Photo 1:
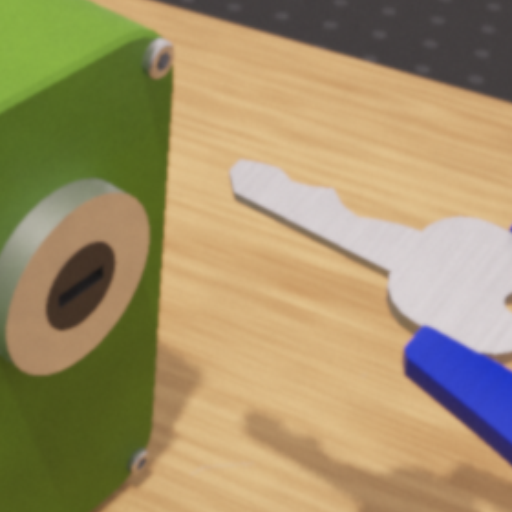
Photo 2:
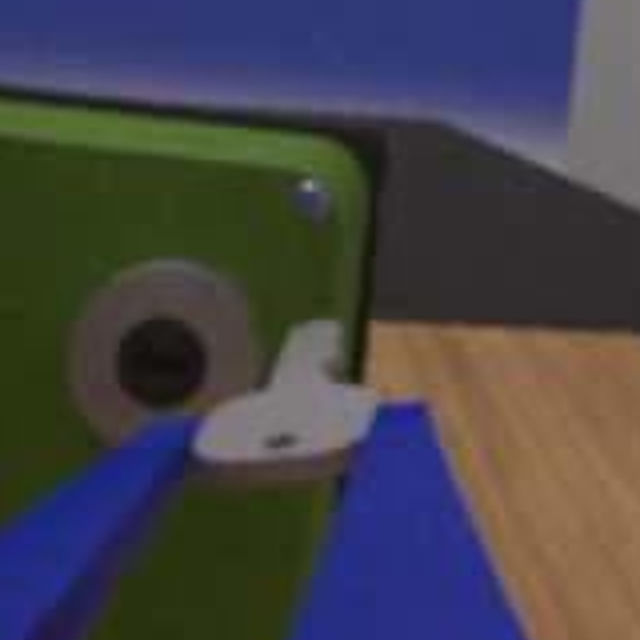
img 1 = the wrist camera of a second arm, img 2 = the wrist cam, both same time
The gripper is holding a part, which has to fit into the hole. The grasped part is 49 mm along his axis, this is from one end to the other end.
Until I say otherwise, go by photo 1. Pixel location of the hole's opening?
(81, 286)

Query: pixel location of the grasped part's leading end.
(234, 169)

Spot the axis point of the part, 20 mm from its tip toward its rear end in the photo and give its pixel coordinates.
(351, 227)

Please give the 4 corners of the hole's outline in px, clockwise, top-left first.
(58, 295), (103, 264), (103, 277), (58, 309)

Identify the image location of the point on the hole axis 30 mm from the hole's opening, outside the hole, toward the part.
(243, 390)

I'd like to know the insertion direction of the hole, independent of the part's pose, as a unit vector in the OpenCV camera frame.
[-0.73, -0.49, 0.47]

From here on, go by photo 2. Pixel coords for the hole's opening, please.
(161, 363)

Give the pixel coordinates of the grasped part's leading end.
(324, 326)

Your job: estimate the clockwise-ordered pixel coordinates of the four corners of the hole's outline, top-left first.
(132, 351), (192, 358), (190, 374), (131, 367)

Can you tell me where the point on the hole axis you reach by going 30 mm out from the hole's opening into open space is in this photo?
(92, 434)

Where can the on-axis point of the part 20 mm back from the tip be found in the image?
(309, 373)

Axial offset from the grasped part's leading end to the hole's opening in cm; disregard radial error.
0.69 cm

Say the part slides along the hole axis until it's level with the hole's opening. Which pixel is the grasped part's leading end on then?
(332, 313)

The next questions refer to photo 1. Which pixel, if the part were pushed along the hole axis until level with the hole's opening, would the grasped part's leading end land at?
(199, 150)

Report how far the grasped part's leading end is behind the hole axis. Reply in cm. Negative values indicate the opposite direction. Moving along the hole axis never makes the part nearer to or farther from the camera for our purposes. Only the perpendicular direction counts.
1.01

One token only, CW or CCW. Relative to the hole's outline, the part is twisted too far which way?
CCW

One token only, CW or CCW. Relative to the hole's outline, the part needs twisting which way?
CW

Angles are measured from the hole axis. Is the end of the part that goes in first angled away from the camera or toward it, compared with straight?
toward

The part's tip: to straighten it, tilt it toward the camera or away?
Away, by 4°.

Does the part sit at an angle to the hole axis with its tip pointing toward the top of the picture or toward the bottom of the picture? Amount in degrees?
Down, 1°

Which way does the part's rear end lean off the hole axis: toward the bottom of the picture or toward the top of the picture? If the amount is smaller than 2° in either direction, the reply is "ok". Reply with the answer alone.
ok

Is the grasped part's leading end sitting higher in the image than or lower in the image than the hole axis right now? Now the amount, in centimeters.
Higher, 2.62 cm

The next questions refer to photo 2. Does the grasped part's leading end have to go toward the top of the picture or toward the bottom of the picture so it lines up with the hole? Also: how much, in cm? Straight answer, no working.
Down, 0.79 cm
